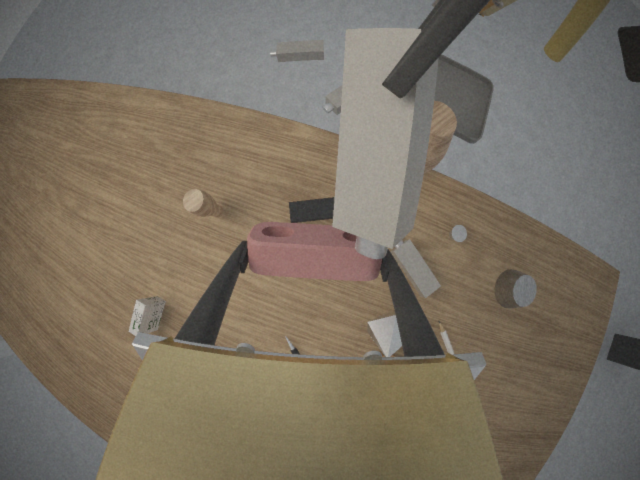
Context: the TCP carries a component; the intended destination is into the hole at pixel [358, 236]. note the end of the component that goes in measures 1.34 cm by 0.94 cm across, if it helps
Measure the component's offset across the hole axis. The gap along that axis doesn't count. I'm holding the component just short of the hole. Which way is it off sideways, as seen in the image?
Right.
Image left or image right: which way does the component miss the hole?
Image right
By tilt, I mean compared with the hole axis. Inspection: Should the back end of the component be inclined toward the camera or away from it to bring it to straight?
The back end should be inclined 2° away from the camera.
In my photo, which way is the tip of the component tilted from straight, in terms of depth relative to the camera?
Away from the camera
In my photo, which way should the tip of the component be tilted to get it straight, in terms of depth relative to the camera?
Toward the camera
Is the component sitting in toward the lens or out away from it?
in
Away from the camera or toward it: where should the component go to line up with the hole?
Away from it
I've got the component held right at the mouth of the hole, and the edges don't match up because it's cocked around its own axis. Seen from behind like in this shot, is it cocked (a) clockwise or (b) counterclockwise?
a
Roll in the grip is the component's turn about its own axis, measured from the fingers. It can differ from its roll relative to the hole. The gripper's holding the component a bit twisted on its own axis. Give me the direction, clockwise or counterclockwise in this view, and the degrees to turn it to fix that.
Counterclockwise, 31°
